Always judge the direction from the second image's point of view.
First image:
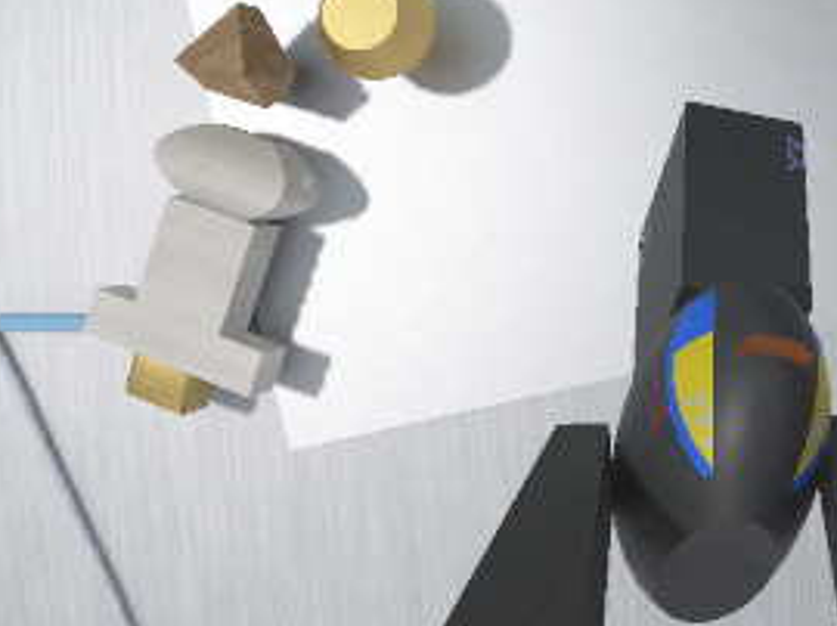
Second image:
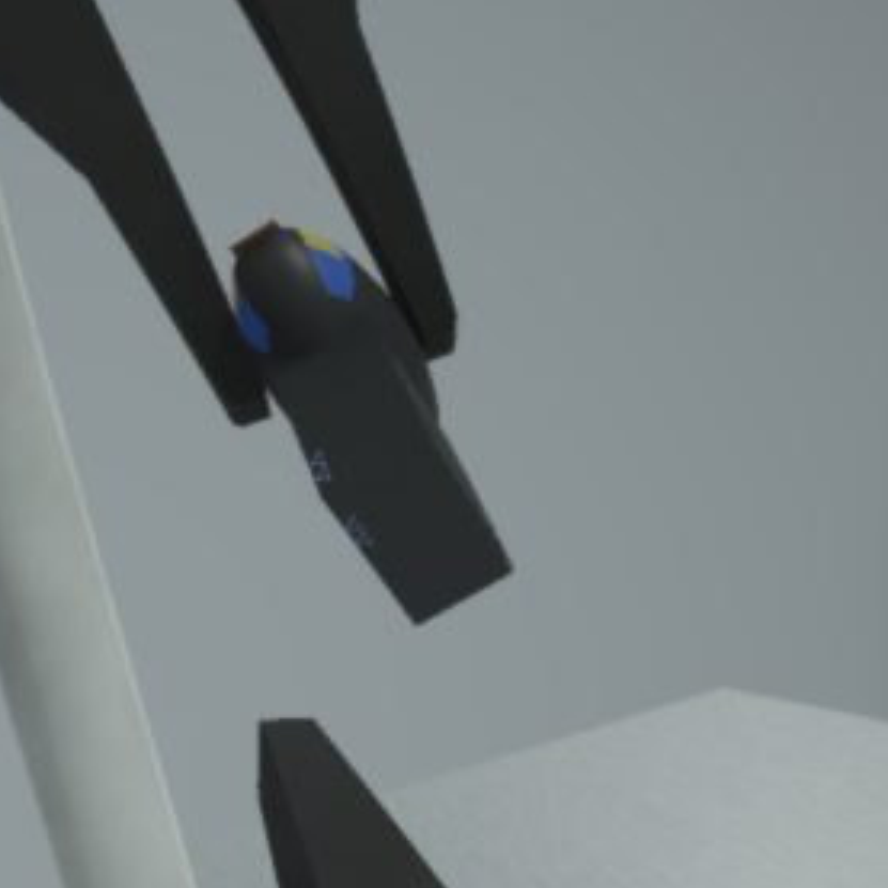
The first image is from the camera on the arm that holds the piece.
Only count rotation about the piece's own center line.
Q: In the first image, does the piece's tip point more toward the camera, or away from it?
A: Away
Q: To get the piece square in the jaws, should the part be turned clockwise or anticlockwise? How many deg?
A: 16° clockwise
